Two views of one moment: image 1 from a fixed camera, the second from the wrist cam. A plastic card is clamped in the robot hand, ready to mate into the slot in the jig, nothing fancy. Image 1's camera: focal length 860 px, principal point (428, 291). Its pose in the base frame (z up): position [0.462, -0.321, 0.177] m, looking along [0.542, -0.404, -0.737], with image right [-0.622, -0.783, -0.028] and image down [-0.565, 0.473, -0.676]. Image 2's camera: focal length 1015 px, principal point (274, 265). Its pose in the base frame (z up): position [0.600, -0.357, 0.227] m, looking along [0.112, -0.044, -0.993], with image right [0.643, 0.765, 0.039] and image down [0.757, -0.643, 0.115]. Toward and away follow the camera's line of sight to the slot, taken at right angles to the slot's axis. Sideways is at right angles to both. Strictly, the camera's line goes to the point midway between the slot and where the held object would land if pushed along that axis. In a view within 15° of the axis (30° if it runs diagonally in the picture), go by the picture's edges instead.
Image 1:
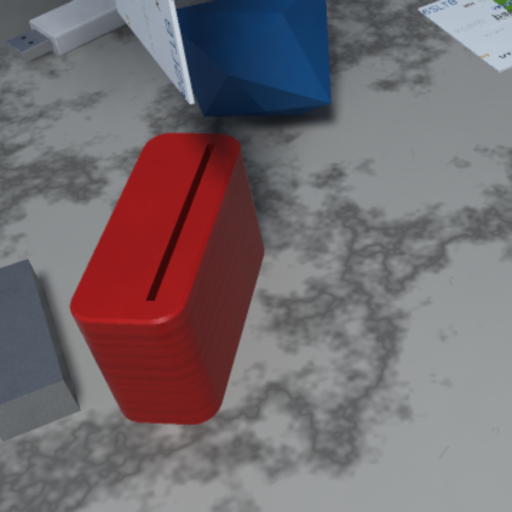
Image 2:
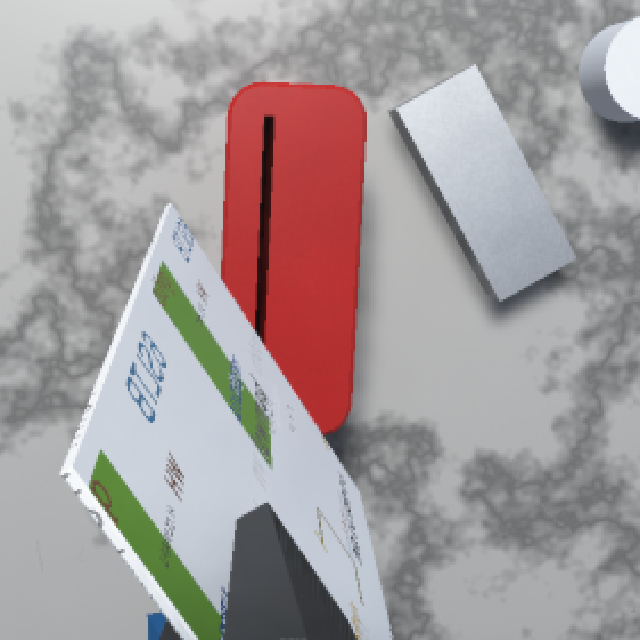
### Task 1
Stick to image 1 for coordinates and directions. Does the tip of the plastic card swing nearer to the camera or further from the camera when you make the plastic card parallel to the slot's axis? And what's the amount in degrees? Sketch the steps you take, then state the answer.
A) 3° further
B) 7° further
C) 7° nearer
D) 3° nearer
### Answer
If it were straight, the plastic card would be seen about 60° from end-on
It's seen about 67° from end-on
Its rear end leans 67 - 60 = 7° further from the camera, so its tip points nearer to the camera
=> B
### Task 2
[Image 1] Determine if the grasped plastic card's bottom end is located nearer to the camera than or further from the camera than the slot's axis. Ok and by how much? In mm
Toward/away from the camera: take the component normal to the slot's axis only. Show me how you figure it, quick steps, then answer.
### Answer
Tip at (152, 54), slot at (183, 215)
Gap along the axis ≈ 38.2 mm
Pushed straight in, it lands at (193, 190)
Its miss has a component of 21.6 px further from the camera
Scale that way ≈ 2.64 px/mm
Offset = 21.6 / 2.64 = 8.2 mm
=> Further, 8.2 mm
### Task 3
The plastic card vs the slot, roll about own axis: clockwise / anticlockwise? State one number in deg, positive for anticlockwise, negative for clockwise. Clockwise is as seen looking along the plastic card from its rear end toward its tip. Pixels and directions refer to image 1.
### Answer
+34
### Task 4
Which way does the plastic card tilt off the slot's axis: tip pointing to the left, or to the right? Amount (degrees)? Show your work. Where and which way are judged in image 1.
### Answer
Tip at (152, 54)
10 mm back along its center line: (142, 8)
If it were straight, that would be at (139, 11)
The difference has a component of 3.3 px to the right
At about 4.98 px/mm, that's 3.3 / 4.98 = 0.7 mm
Its rear end leans asin(0.7 / 10) = 4° that way, so its tip points to the left
=> Left, 4°
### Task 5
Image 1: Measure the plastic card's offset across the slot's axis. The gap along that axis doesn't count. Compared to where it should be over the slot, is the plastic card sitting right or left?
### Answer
right
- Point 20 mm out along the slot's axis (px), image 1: (162, 148)
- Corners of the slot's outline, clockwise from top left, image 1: (207, 144), (214, 144), (154, 299), (145, 299)
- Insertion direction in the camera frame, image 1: [0.03, 0.68, 0.74]
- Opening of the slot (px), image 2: (262, 264)
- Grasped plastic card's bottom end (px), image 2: (266, 354)
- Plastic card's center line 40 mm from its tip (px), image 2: (273, 474)
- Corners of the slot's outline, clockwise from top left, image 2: (263, 117), (274, 117), (262, 407), (251, 407)
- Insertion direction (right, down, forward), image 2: [-0.04, -0.11, 0.99]
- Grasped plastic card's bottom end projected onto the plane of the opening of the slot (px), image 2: (260, 313)
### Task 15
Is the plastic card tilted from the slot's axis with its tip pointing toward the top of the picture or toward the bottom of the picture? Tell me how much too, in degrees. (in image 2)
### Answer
Up, 8°
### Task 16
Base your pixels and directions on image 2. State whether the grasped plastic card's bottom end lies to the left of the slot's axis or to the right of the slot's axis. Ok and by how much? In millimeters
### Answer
Left, 0.5 mm
